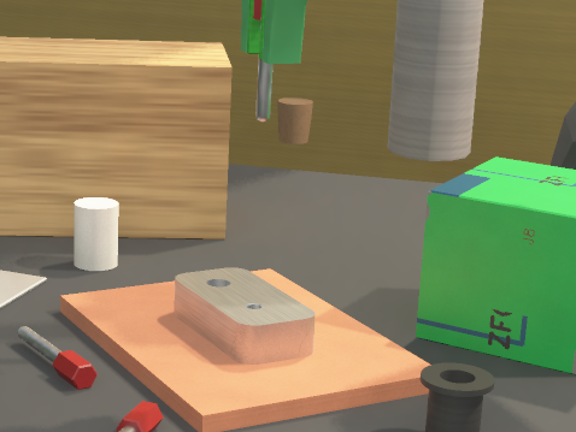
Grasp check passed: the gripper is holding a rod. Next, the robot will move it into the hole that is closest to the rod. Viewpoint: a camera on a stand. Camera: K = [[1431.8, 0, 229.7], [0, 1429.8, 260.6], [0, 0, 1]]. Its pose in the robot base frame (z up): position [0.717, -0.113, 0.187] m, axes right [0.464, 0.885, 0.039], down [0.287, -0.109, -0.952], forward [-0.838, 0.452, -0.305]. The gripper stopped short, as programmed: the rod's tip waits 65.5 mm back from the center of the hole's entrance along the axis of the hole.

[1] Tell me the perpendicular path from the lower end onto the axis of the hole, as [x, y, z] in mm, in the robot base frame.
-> [0.0, 0.0, 0.0]

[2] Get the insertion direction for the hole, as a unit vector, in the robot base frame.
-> [0.00, 0.00, -1.00]

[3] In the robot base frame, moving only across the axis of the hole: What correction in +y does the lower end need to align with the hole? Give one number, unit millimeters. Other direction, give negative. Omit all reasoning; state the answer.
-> 0.0
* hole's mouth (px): [253, 306]
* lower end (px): [262, 121]
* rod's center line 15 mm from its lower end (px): [264, 77]
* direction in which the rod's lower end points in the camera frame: [-0.05, 0.95, 0.31]
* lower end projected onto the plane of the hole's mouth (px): [253, 306]
